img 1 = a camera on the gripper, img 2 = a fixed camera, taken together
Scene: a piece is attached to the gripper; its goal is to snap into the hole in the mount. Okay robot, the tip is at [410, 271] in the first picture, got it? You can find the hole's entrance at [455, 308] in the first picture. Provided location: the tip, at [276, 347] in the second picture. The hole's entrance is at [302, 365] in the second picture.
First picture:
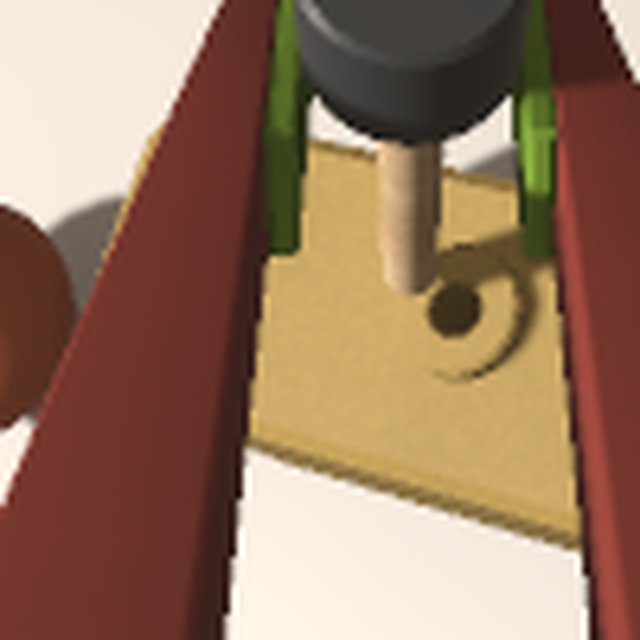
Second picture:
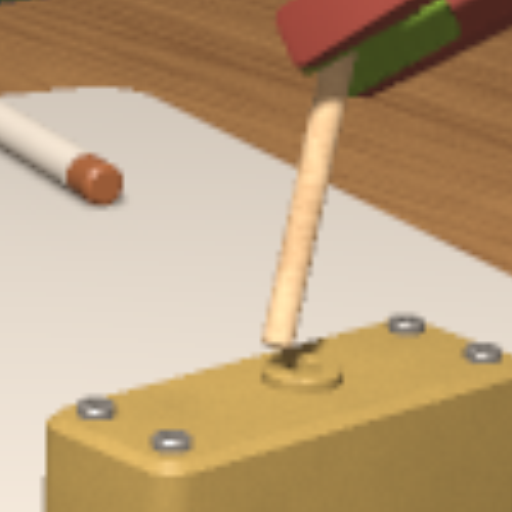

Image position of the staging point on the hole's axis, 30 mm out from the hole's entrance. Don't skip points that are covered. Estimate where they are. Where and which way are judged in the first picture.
[278, 195]

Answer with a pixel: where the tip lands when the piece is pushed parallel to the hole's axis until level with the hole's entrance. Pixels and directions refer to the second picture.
[275, 367]

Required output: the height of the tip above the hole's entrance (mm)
2.7 mm

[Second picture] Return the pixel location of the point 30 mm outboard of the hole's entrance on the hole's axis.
[313, 139]

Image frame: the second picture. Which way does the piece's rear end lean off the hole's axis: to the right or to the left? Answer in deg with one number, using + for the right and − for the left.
+9

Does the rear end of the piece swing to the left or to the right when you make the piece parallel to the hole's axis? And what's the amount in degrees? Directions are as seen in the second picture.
Left, 9 deg

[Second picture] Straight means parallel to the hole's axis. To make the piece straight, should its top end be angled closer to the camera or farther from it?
It should be angled closer to the camera.

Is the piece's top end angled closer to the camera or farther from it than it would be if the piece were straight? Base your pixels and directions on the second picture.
It's angled farther from the camera.

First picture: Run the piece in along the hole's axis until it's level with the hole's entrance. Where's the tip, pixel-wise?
[424, 280]

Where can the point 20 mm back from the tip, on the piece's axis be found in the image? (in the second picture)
[309, 194]

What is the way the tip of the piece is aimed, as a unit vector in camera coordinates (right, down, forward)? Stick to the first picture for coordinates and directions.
[-0.02, 0.39, 0.92]

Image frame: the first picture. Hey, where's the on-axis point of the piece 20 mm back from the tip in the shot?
[411, 184]

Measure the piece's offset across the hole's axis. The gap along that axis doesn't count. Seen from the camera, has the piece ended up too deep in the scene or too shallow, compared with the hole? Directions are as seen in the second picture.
Too shallow

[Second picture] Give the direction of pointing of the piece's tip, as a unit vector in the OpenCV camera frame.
[-0.21, 0.97, -0.15]
